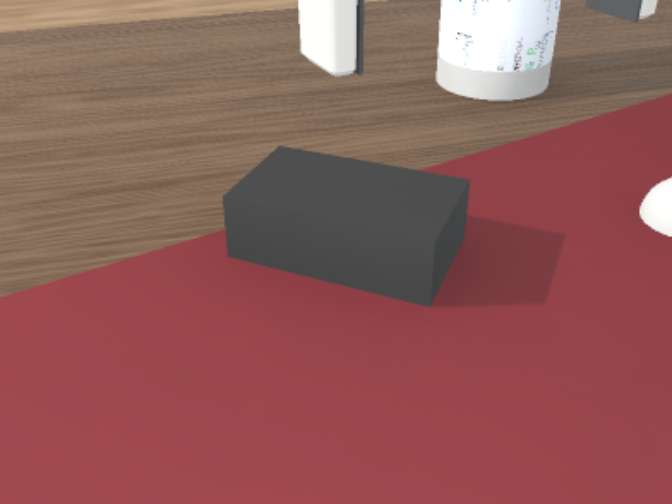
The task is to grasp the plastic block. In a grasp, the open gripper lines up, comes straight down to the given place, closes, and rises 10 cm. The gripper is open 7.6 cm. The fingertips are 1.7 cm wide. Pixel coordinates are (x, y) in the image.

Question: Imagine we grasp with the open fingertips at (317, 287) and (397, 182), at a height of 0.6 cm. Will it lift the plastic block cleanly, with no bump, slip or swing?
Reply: Yes
